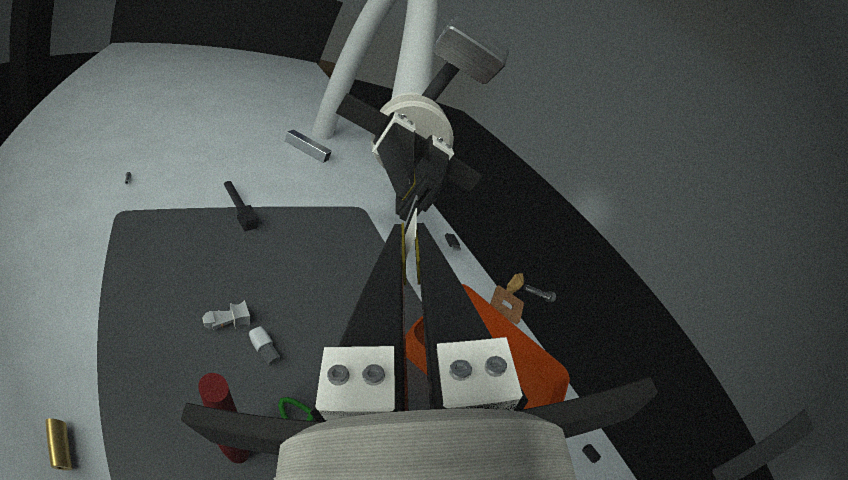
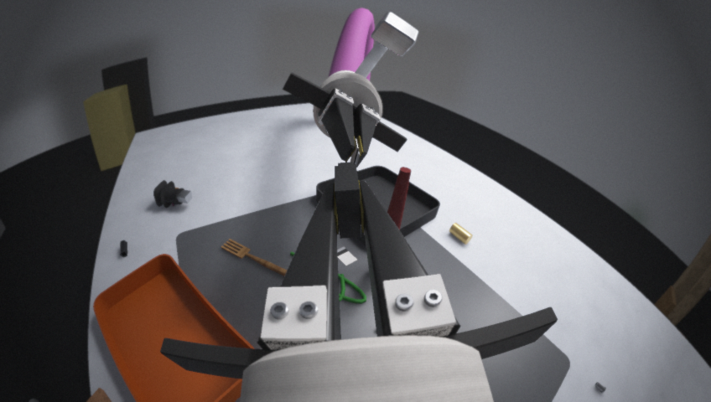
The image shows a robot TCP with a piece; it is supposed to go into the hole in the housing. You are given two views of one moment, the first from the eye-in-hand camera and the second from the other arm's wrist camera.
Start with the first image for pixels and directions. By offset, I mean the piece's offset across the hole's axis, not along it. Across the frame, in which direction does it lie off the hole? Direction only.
left
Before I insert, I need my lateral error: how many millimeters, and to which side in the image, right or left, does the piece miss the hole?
4.0 mm, left
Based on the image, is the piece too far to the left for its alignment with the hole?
Yes
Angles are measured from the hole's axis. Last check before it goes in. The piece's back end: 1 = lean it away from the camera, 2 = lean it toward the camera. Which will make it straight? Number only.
2
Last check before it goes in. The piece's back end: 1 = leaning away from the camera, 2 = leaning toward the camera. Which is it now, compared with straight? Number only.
1
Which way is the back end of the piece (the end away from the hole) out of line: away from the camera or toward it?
Away from the camera
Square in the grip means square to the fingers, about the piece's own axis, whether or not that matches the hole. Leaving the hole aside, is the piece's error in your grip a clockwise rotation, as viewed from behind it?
Yes
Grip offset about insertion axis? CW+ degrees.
+19°
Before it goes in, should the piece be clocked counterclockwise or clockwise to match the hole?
clockwise
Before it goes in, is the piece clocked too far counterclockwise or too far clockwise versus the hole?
counterclockwise
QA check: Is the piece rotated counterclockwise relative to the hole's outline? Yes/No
Yes
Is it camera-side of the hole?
Yes.
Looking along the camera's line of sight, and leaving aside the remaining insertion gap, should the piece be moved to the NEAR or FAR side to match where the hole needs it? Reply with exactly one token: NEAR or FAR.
FAR
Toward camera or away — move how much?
3.8 mm away from the camera.
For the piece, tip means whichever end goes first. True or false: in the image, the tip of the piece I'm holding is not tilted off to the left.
True
